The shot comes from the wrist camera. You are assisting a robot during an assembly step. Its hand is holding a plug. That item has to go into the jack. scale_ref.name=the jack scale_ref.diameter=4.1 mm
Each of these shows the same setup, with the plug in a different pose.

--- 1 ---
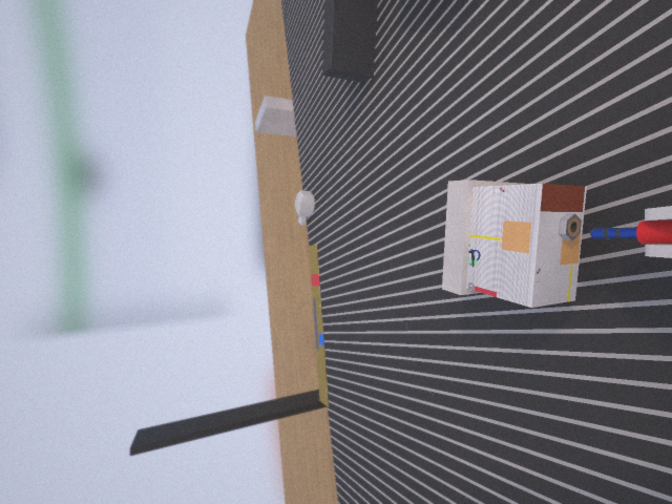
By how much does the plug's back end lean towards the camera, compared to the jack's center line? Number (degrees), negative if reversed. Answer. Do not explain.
0
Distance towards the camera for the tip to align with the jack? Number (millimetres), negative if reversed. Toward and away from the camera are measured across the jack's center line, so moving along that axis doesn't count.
-0.7
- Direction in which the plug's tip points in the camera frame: [-0.42, 0.00, 0.91]

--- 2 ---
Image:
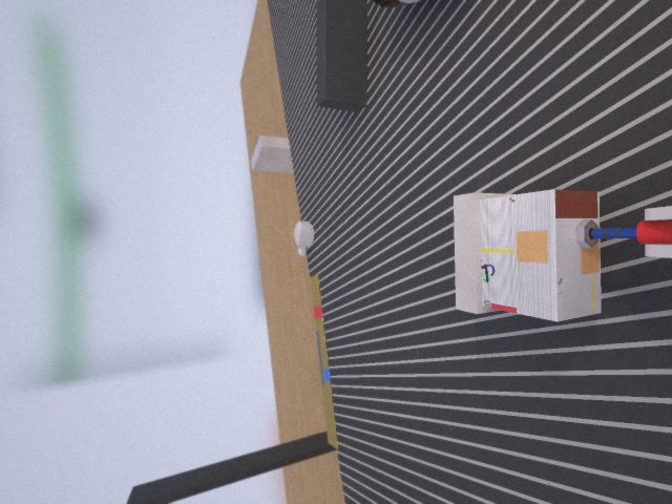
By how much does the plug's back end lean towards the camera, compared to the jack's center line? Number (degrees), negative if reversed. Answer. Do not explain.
0
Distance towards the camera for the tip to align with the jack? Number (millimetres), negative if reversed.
0.0
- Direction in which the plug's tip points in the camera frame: [-0.42, 0.00, 0.91]

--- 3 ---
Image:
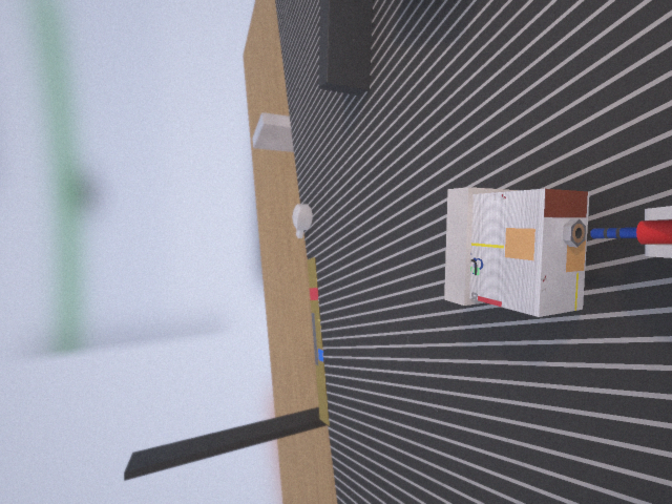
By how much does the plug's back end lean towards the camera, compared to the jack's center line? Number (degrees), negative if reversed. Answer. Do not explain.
0
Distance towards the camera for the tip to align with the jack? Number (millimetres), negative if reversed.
1.1
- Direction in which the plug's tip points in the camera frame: [-0.42, 0.00, 0.91]

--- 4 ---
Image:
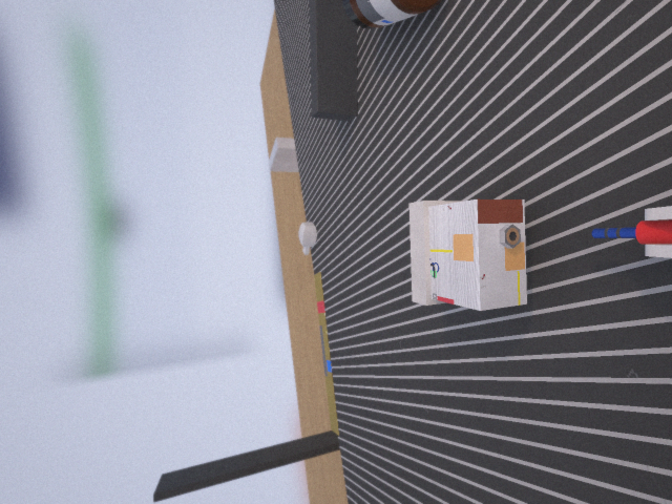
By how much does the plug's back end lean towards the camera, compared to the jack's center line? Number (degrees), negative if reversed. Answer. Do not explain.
0
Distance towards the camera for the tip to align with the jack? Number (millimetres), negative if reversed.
9.1
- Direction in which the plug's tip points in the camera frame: [-0.36, 0.00, 0.93]
